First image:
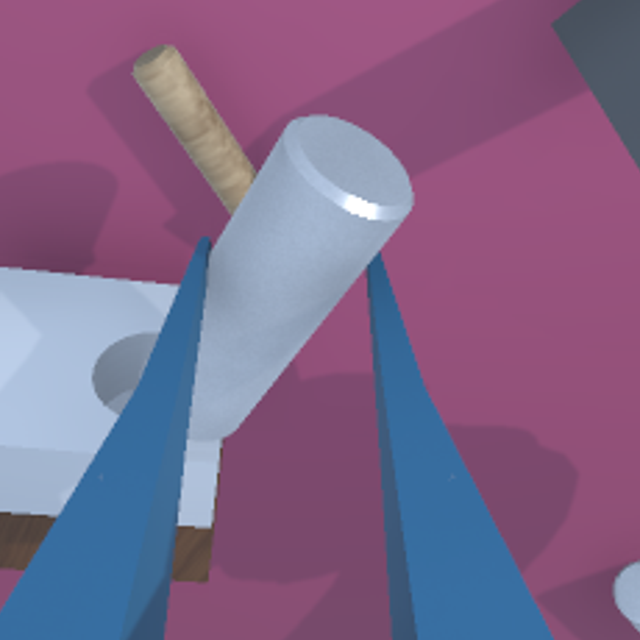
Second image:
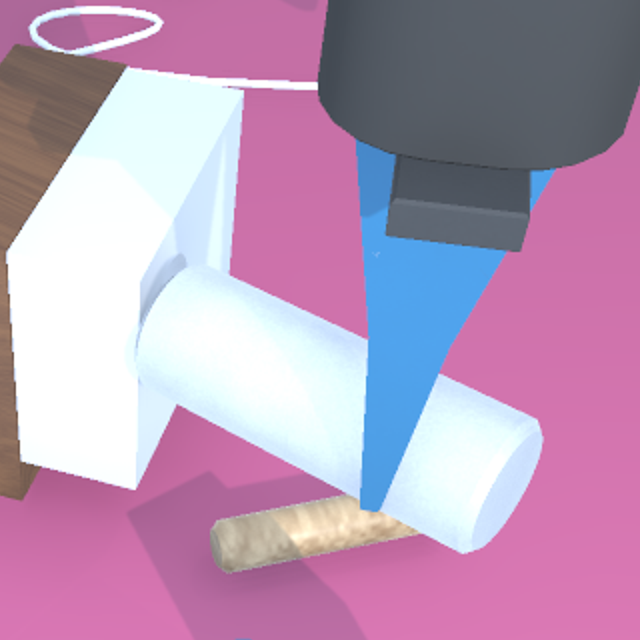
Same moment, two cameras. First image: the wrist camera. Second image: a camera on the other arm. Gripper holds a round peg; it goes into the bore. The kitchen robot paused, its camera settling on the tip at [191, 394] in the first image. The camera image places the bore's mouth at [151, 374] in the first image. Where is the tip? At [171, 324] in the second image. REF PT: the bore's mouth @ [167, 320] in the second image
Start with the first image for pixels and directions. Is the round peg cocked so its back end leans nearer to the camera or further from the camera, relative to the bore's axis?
nearer
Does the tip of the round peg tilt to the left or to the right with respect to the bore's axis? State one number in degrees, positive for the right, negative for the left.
-19.8
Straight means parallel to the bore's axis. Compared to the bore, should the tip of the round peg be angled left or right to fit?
Right.
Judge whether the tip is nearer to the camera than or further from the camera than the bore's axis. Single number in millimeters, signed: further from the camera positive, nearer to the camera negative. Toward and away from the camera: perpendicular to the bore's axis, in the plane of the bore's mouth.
-11
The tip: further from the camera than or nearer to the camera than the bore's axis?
nearer
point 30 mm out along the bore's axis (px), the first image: [152, 297]
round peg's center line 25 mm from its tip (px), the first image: [229, 339]
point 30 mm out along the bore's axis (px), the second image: [288, 347]
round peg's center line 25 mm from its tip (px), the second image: [260, 368]
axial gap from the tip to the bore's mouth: 5 mm
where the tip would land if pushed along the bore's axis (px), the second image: [151, 320]
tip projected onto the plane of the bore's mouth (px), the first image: [190, 405]
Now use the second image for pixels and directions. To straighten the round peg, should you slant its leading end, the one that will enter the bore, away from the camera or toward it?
toward
